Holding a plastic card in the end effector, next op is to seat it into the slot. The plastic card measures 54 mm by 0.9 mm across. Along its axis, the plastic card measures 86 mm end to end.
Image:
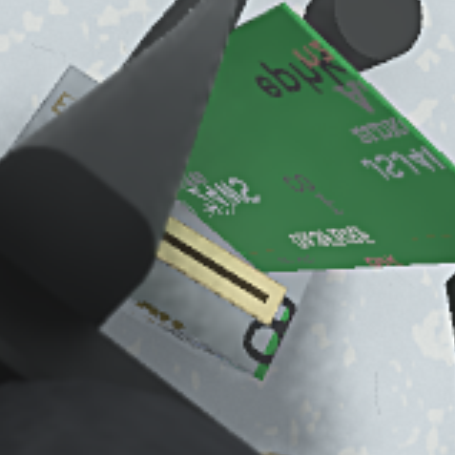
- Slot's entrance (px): [163, 234]
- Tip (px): [173, 193]
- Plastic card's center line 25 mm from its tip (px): [225, 181]
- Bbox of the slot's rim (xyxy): [53, 164, 267, 302]
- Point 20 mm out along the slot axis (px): [186, 233]
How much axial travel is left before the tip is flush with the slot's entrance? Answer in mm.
Unclear when looking along the axis: roughly 0 to 20 mm. A side view would settle it.
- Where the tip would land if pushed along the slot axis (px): [168, 194]
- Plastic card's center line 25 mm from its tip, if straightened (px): [204, 185]
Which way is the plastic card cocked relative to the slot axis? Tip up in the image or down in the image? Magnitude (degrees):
2.3° down
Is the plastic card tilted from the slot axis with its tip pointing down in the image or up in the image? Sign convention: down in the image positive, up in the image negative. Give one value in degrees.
2.3
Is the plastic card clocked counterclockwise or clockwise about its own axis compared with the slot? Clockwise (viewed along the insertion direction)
Clockwise
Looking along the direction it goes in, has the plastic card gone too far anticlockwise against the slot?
No
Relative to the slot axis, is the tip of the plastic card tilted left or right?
Left
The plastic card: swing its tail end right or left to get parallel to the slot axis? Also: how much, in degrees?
9.6° left
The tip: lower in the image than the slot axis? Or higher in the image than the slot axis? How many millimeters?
8.3 mm higher
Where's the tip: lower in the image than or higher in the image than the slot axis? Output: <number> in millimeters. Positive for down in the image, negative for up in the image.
-8.3
